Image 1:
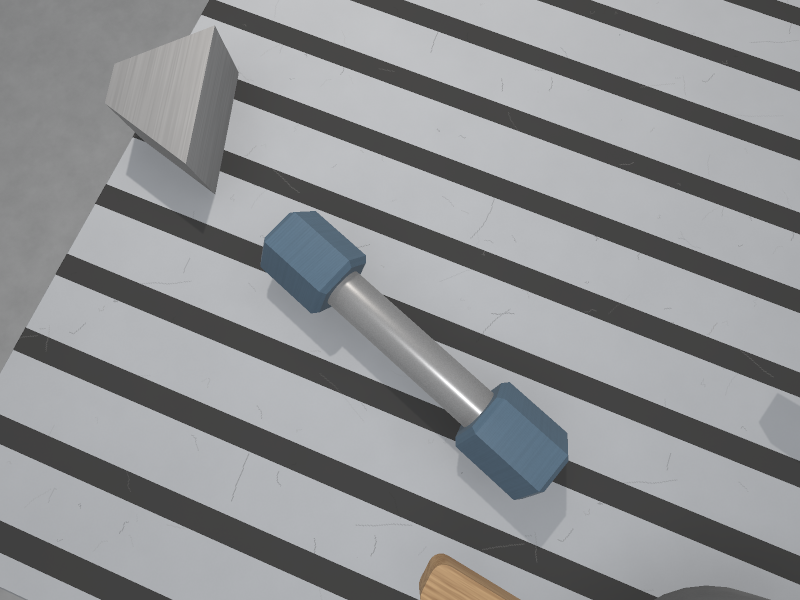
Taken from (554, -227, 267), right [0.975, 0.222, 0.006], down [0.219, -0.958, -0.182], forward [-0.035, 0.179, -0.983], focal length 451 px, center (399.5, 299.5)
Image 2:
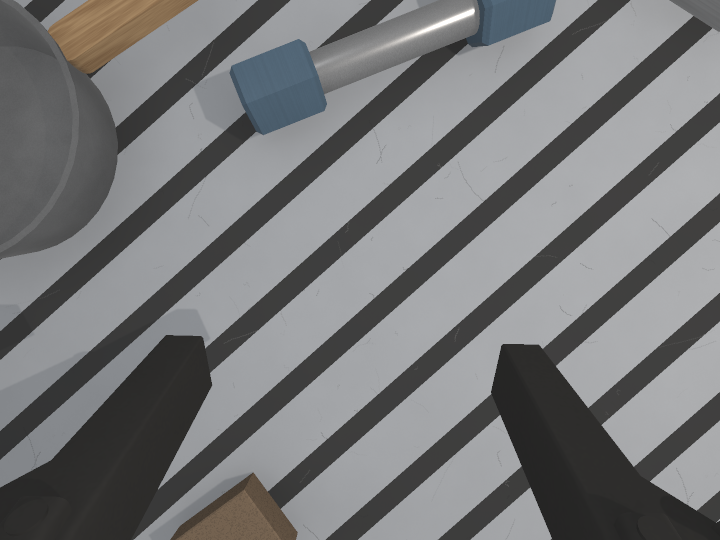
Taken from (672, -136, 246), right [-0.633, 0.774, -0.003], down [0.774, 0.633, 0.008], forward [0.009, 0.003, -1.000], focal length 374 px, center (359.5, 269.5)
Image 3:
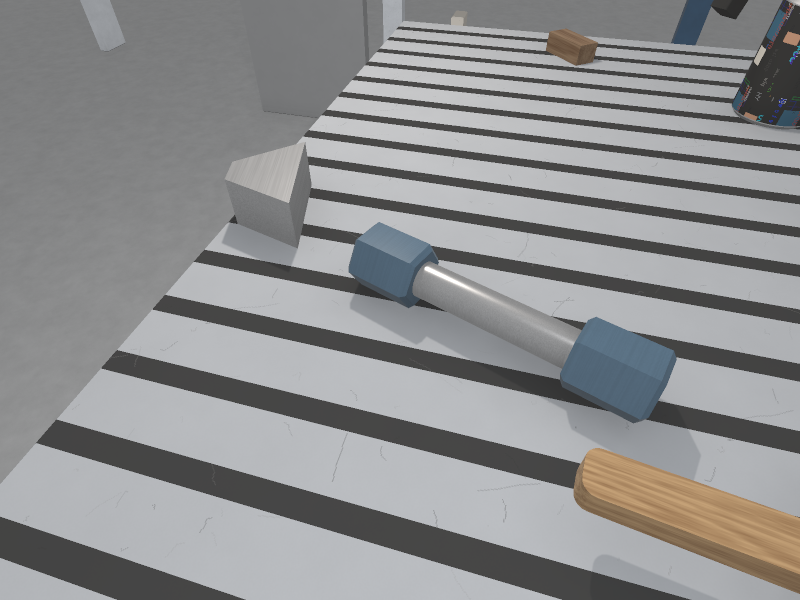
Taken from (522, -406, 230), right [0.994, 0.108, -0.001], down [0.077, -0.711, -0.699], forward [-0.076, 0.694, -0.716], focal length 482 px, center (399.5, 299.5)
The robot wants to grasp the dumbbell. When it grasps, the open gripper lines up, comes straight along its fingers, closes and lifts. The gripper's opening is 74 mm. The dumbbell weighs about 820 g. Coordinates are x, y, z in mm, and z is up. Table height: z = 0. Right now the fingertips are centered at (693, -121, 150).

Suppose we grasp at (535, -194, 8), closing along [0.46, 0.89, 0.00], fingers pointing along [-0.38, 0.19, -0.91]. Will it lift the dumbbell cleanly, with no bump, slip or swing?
Yes.
